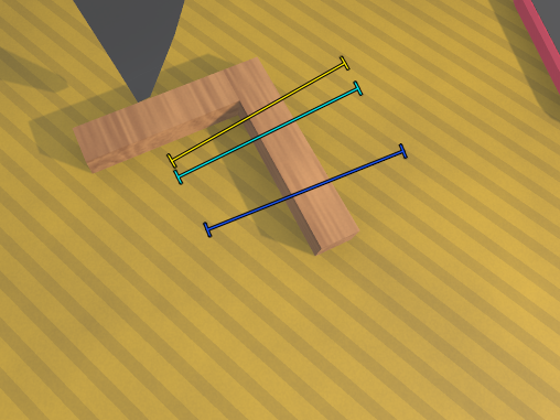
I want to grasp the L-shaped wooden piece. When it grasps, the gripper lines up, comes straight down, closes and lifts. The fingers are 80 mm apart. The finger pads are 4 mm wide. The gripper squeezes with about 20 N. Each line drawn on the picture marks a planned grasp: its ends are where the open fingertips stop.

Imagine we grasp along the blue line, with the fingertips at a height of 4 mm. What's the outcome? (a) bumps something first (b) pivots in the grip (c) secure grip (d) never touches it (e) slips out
c
